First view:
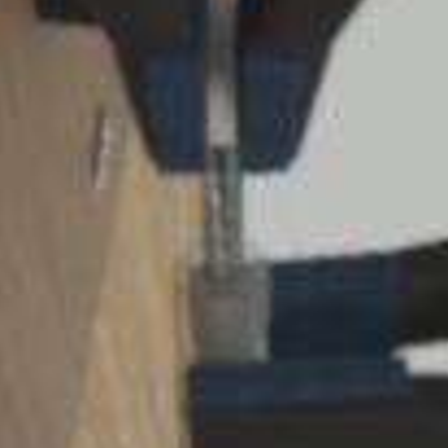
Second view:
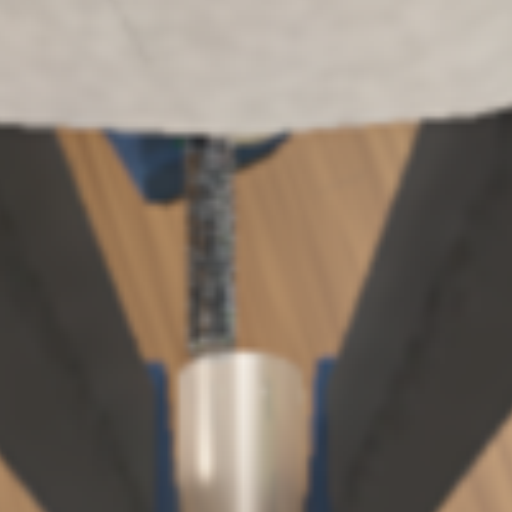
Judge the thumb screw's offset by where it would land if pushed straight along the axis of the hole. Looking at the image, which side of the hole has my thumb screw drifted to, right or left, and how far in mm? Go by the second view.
Left, 2.8 mm
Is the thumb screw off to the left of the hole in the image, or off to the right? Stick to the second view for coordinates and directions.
It's off to the left.
